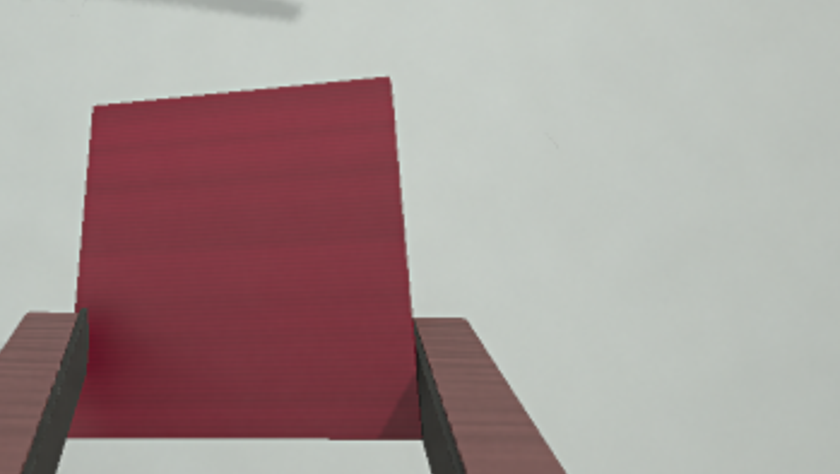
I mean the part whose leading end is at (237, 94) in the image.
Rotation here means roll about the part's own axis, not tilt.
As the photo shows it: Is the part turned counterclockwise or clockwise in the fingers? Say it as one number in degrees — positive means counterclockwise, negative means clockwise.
14.9
